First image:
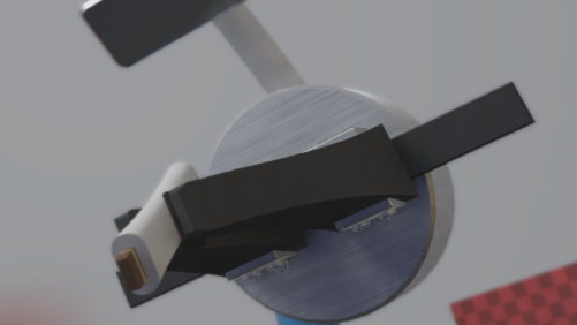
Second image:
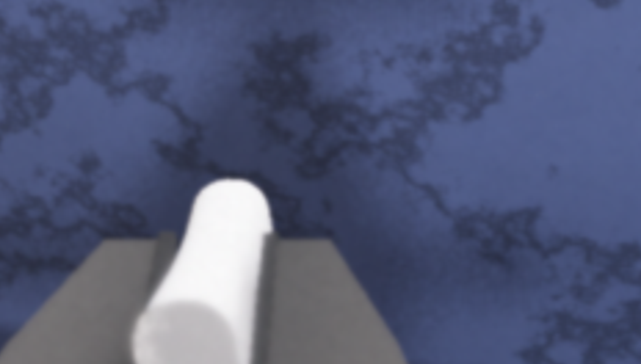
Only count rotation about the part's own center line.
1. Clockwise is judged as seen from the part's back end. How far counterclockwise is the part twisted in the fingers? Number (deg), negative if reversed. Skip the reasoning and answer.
8
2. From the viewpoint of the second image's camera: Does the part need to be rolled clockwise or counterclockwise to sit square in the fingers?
clockwise
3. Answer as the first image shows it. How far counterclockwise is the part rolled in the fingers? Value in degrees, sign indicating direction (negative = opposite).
-8
